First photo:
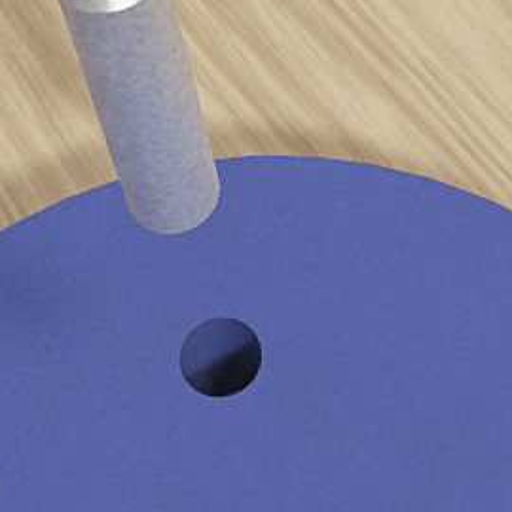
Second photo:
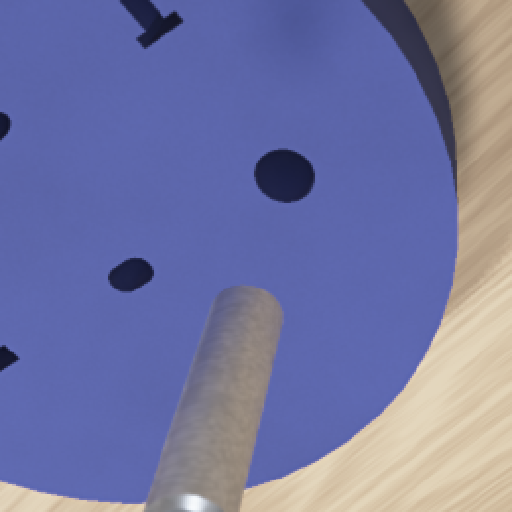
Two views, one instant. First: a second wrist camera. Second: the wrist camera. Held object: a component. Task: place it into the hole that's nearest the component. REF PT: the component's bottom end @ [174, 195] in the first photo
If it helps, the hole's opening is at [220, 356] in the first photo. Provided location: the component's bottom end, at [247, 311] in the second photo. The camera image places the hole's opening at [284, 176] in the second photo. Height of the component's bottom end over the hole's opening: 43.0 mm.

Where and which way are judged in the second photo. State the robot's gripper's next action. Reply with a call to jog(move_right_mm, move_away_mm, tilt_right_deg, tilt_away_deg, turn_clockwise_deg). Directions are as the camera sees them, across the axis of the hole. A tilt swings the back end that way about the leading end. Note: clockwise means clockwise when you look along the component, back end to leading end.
jog(0.0, 0.0, 0, 0, 0)
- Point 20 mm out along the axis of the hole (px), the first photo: [200, 288]
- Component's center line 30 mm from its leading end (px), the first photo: [130, 45]
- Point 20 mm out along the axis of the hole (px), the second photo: [269, 231]
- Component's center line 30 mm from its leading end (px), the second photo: [209, 450]
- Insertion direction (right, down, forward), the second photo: [0.00, -0.49, 0.87]
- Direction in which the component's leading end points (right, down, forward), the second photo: [0.00, -0.49, 0.87]
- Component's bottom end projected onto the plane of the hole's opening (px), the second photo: [284, 176]
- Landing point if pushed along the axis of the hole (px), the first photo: [221, 356]
